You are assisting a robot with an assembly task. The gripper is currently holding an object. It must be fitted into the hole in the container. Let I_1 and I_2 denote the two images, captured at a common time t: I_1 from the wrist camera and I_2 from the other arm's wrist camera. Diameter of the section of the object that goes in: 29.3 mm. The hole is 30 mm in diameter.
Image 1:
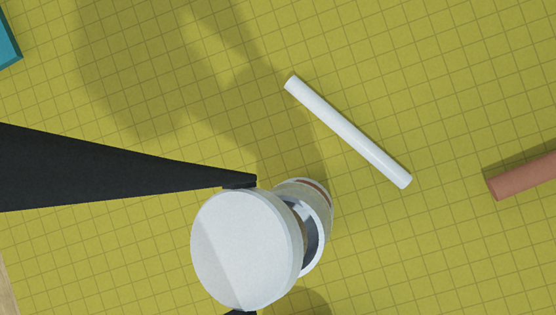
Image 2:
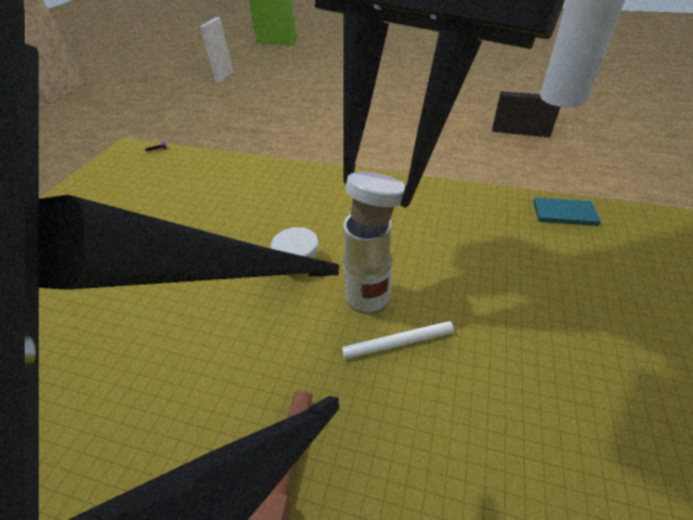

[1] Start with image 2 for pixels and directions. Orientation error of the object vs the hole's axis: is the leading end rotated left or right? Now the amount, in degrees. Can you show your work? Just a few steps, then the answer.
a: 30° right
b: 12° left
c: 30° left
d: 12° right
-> Leading end at (370, 218)
20 mm back along its center line: (375, 191)
If it were straight, that would be at (369, 194)
The difference has a component of 6.1 px right
At about 1.49 px/mm, that's 6.1 / 1.49 = 4.1 mm
Its back end leans asin(4.1 / 20) = 12° that way, so its leading end points left
=> b
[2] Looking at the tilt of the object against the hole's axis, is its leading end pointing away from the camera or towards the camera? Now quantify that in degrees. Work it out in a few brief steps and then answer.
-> If it were straight, the object would be seen about 51° from end-on
It's seen about 67° from end-on
Its back end leans 67 - 51 = 16° away from the camera, so its leading end points towards the camera
=> 16° towards
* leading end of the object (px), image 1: (275, 237)
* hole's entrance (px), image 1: (281, 237)
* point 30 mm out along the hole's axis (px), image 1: (268, 256)
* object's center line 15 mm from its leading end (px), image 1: (255, 243)
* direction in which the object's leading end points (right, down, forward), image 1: [0.48, 0.00, 0.88]
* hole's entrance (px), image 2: (367, 224)
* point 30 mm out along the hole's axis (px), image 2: (367, 189)
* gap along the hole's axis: 4.9 mm
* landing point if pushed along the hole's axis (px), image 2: (370, 223)
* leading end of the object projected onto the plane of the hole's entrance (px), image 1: (277, 234)
